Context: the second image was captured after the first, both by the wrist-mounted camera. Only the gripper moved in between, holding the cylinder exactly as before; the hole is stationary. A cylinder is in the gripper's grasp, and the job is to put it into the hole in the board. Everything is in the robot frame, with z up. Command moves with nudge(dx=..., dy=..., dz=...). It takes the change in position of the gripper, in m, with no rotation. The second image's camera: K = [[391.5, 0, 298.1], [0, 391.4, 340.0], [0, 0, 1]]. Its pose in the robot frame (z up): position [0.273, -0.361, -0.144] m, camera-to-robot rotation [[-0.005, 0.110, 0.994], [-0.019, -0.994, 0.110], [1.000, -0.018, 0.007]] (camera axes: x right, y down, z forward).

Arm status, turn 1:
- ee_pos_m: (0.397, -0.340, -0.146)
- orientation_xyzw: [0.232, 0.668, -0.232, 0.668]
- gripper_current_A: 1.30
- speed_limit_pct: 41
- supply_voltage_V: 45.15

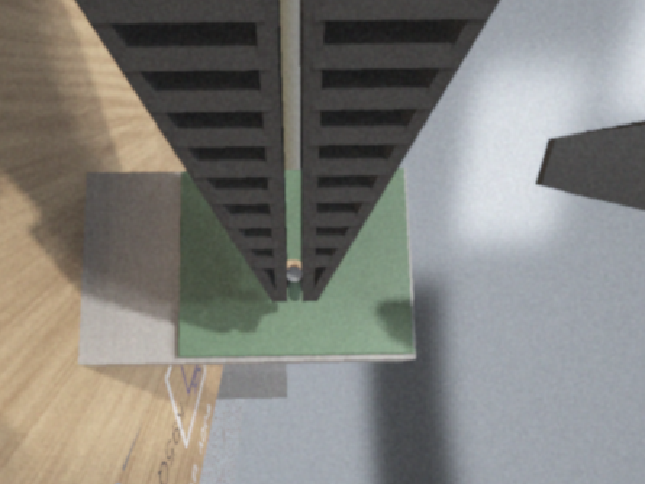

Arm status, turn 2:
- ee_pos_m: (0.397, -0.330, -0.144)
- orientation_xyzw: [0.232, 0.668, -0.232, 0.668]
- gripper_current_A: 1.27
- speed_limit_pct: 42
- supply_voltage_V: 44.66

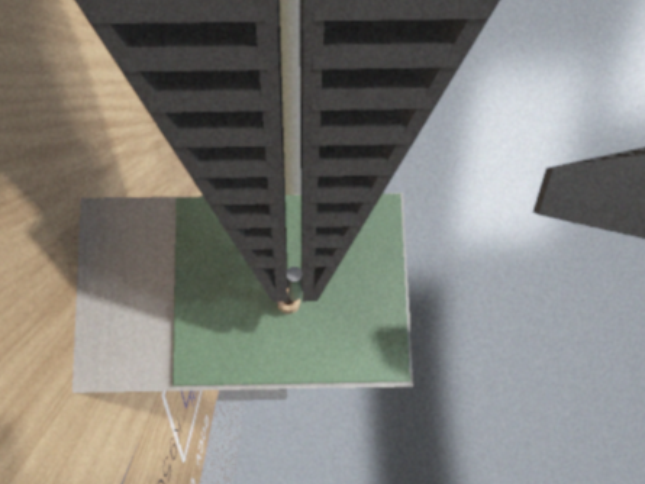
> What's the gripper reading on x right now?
0.397
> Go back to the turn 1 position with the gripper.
nudge(dx=0.000, dy=-0.010, dz=-0.002)
